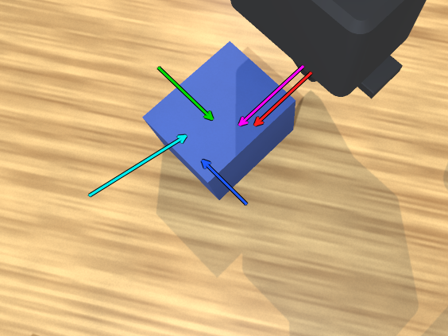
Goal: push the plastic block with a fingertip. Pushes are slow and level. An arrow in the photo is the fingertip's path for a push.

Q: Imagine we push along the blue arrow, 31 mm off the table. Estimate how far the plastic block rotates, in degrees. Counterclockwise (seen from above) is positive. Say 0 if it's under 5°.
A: -23
